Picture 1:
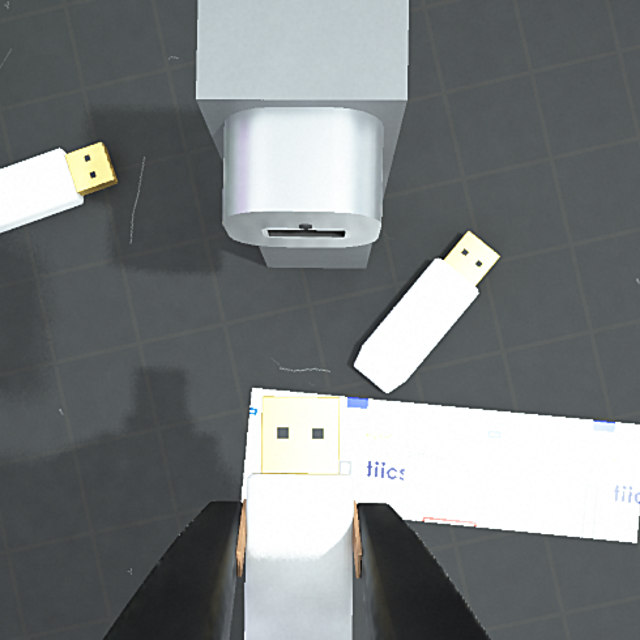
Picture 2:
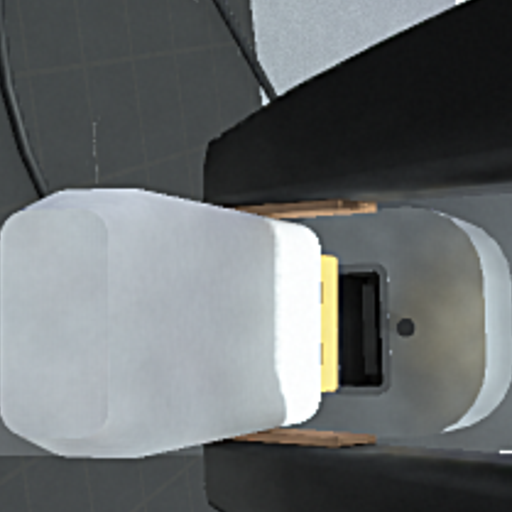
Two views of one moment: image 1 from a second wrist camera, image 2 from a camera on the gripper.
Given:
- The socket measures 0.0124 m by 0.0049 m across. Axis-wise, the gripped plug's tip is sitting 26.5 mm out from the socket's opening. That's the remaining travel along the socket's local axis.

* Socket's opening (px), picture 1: [306, 233]
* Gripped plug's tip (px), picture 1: [300, 397]
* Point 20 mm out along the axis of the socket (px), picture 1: [304, 357]
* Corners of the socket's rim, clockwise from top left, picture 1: [266, 229], [345, 230], [344, 237], [269, 236]
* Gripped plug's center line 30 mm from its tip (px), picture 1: [298, 591]
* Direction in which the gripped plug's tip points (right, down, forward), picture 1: [0.01, -1.00, 0.05]
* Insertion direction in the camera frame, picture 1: [0.02, -1.00, 0.01]
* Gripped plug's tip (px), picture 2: [313, 323]
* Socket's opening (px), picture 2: [359, 329]
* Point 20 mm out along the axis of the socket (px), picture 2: [297, 328]
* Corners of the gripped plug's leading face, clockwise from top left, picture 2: [289, 257], [337, 256], [337, 390], [289, 389]
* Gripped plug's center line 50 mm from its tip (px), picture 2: [66, 323]
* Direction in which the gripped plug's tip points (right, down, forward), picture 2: [0.30, 0.00, 0.95]
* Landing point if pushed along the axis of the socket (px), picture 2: [393, 325]
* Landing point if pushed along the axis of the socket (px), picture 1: [304, 227]
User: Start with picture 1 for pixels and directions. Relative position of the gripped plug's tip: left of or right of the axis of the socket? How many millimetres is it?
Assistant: Left, 0.4 mm
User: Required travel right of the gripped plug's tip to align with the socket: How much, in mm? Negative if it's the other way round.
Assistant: 0.4
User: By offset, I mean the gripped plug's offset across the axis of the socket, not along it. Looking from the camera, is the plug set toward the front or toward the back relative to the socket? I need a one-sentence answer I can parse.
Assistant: It is set toward the front.
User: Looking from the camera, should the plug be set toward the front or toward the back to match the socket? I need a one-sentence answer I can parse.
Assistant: It should be set toward the back.
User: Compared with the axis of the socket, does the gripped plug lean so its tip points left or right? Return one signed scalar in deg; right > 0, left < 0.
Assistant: -0.6
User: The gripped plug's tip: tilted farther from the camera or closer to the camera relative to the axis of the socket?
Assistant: Farther
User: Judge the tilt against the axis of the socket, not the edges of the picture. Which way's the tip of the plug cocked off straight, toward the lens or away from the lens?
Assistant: Away
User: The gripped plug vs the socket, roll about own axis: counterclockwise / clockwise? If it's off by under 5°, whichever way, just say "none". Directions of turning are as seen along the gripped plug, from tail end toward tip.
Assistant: none
